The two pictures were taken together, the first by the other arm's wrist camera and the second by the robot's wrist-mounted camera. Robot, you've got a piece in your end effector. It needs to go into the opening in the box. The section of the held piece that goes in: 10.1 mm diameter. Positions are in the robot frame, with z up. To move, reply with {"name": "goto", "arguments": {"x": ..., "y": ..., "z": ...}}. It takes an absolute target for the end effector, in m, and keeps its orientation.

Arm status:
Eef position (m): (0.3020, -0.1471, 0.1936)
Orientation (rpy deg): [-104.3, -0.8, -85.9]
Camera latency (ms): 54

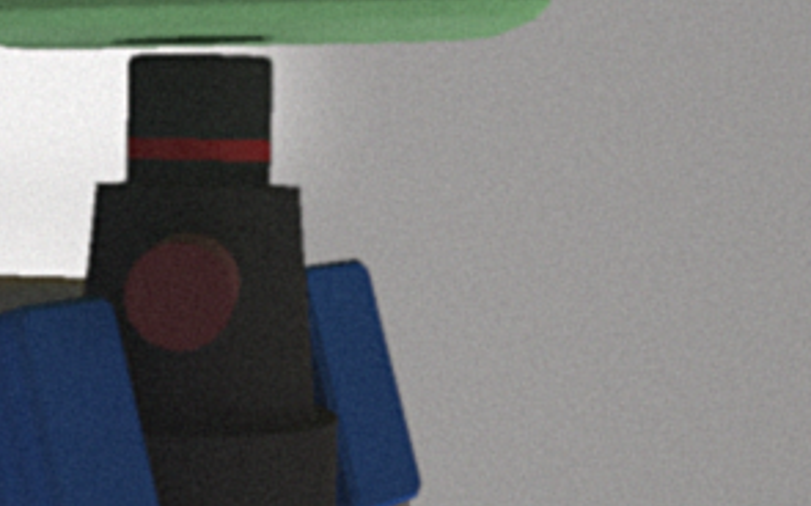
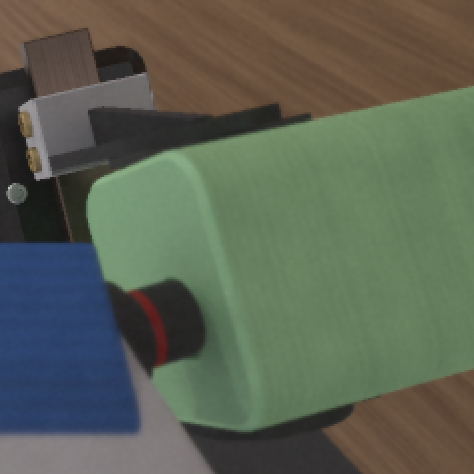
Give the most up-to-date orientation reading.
[-104.3, -0.8, -85.9]
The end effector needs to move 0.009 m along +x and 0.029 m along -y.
{"name": "goto", "arguments": {"x": 0.3110, "y": -0.1761, "z": 0.1936}}
